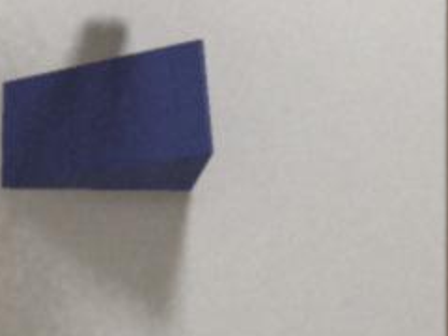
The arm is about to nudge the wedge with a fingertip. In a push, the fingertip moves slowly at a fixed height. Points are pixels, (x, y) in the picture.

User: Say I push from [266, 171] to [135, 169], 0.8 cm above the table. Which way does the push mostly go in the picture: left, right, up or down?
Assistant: left

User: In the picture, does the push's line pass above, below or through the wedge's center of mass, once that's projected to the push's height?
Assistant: Below it

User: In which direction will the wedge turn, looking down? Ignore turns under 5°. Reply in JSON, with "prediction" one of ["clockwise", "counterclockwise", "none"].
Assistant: {"prediction": "clockwise"}
